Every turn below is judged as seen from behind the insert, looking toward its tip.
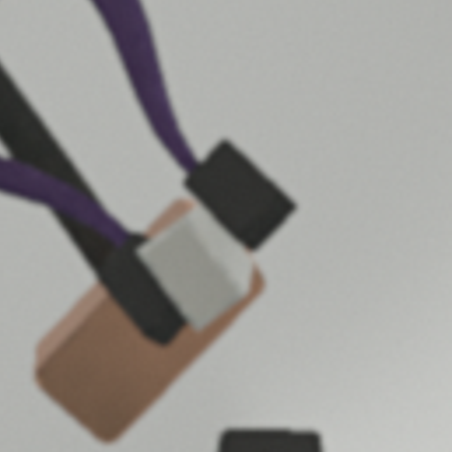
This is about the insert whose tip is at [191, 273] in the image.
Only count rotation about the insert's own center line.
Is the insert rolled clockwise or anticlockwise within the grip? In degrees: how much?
Anticlockwise, 10°
